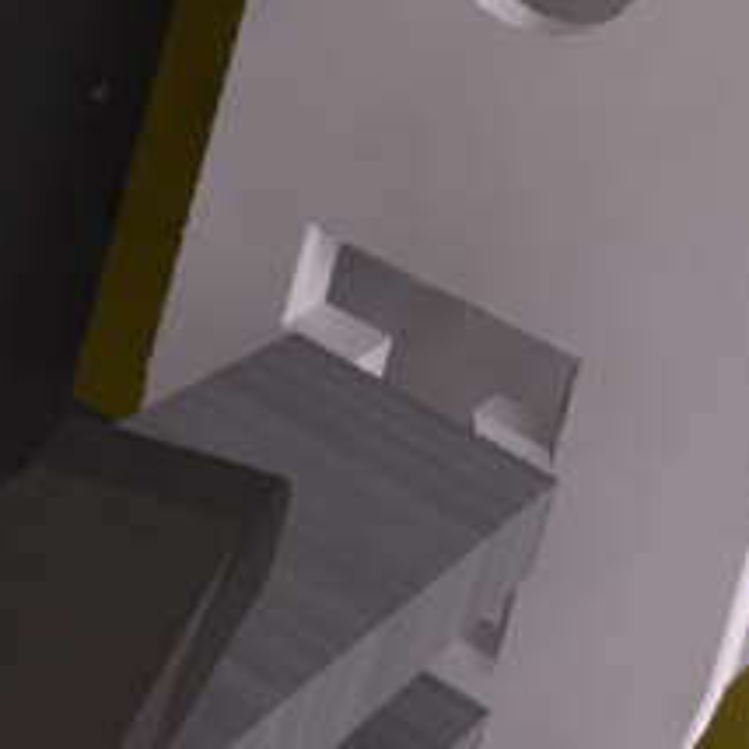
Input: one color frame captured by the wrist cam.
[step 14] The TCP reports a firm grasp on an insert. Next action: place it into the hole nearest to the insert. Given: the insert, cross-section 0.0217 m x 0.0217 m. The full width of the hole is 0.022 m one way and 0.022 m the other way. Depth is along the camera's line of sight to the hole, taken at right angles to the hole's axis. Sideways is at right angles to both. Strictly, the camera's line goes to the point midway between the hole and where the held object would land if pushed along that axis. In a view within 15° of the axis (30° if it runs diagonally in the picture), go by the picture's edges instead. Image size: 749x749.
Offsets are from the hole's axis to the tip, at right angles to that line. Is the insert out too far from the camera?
No

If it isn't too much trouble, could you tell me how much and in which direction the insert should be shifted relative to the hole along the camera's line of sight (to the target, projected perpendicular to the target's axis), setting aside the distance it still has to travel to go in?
1.3 mm away from the camera

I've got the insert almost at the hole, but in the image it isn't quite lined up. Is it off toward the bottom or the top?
bottom

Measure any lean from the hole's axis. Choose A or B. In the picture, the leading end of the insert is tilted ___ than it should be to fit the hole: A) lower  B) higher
A

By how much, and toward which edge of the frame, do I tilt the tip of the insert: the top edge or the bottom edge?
3° toward the top edge

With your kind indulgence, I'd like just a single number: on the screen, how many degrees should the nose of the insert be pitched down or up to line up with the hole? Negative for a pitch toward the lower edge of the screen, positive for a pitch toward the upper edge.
+3°
